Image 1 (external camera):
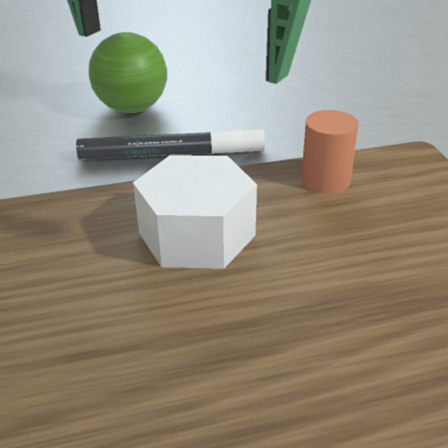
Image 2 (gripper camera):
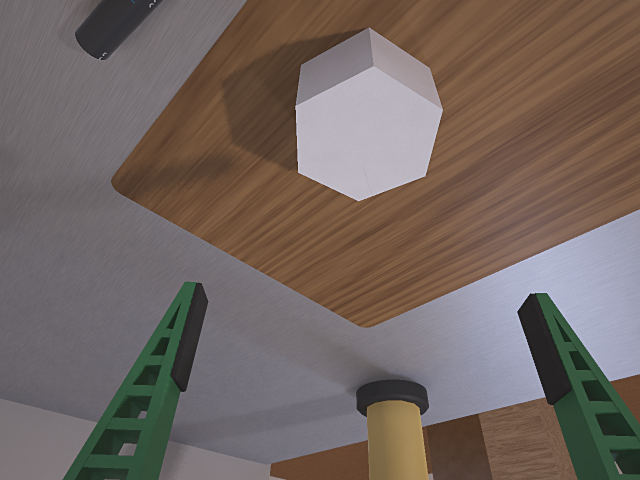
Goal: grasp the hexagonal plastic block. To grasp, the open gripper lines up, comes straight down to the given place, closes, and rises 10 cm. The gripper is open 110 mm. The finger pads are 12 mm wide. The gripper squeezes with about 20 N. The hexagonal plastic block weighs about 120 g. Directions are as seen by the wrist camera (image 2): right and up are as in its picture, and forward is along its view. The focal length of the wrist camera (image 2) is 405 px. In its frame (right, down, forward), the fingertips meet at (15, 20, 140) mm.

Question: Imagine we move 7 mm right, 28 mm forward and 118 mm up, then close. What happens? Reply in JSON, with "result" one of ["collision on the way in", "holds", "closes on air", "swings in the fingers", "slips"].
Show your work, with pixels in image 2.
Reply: Open fingertips: (241, 2) and (505, 8)
Their height above the table: 12 mm
Way in: clear.
Between the pads: nothing. They close 7 mm to the side of it.
Answer: {"result": "closes on air"}
